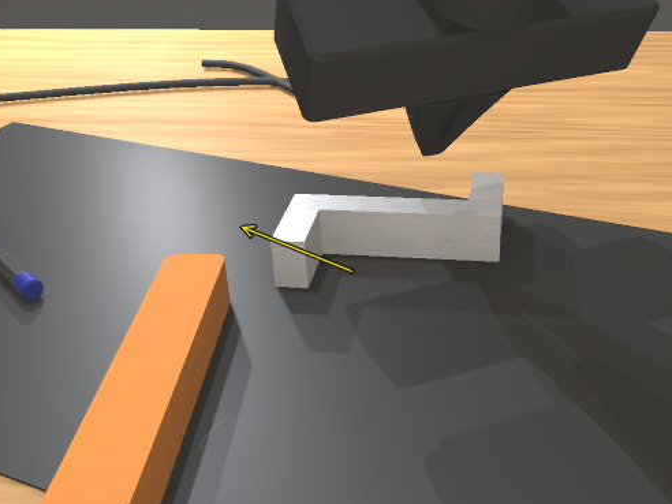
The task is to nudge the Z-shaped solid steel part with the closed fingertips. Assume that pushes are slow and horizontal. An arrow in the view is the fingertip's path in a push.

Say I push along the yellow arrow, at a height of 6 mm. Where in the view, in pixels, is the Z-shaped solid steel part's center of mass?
(395, 227)

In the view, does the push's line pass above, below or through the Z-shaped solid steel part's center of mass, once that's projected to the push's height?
Below it

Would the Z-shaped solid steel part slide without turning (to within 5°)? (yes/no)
no
